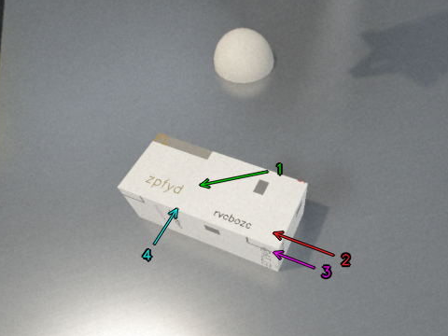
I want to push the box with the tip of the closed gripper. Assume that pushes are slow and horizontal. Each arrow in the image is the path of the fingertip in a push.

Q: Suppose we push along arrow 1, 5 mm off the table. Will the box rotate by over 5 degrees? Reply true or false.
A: true
